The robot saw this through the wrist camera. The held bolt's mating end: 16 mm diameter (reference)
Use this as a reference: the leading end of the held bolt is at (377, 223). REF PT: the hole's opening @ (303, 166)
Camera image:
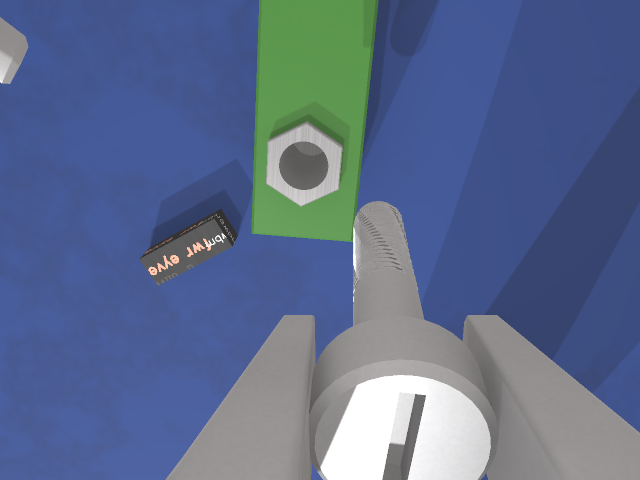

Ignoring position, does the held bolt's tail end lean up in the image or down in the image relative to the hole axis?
down
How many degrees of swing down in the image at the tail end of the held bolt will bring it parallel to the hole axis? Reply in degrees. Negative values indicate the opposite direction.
-2
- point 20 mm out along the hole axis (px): (299, 180)
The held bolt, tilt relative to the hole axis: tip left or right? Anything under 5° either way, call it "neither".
neither
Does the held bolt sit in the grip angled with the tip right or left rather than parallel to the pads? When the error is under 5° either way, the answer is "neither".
neither
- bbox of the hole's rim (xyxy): [279, 141, 328, 189]
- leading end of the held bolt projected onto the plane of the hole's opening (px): (374, 208)
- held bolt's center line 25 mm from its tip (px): (381, 253)
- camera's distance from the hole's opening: 19.0 cm
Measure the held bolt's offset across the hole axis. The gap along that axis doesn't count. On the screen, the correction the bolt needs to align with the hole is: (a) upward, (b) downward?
(a) upward
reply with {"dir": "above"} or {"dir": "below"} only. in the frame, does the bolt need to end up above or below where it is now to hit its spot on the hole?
{"dir": "above"}
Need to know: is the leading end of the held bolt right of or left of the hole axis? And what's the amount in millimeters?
25 mm right
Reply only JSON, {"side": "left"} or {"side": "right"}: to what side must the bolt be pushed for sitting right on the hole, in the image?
{"side": "left"}
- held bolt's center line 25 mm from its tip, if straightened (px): (384, 251)
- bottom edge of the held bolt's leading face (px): (377, 243)
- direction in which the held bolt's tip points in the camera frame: [0.06, -0.38, 0.92]
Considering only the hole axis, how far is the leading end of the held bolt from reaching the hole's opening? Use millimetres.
Hard to tell from nearly end-on: about 9 to 29 mm. A side view would help.
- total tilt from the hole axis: 3°
